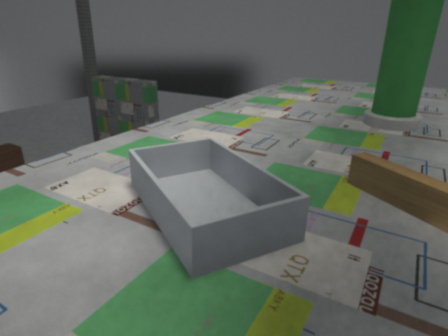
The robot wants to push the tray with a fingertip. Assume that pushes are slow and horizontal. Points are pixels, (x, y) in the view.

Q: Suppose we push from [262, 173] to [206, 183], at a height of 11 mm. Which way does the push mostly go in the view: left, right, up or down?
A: left

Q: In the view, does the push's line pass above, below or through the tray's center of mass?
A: Above it

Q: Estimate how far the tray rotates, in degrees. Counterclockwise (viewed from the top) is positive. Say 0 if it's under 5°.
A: 19
